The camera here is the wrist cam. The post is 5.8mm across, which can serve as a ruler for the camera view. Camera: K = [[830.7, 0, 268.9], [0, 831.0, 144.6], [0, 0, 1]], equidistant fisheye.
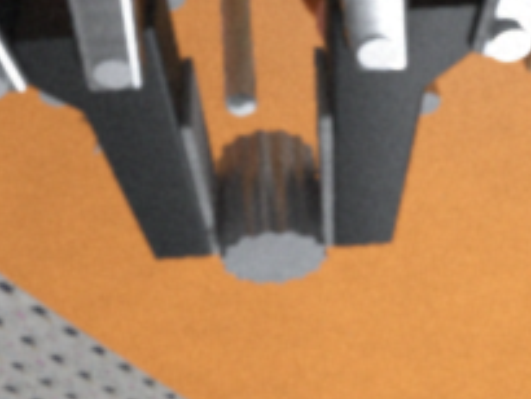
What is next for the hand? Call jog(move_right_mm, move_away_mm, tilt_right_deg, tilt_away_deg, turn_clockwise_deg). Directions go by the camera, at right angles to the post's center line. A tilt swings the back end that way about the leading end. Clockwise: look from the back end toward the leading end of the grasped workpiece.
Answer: jog(-3.5, -0.8, 0, 0, 0)
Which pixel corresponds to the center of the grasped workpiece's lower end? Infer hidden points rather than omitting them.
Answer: [265, 159]
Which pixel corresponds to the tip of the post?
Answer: [241, 107]
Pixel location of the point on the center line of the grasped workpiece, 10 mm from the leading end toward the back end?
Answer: [270, 209]
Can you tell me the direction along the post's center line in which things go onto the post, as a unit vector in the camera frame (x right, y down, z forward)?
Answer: [-0.07, -0.80, 0.60]
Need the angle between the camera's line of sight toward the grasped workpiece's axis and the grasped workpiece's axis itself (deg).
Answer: 54.1
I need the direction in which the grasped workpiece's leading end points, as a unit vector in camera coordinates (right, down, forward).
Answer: [-0.07, -0.80, 0.60]
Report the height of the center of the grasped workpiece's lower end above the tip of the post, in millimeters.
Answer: 10.9
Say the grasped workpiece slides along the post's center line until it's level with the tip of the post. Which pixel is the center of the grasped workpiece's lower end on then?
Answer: [261, 108]
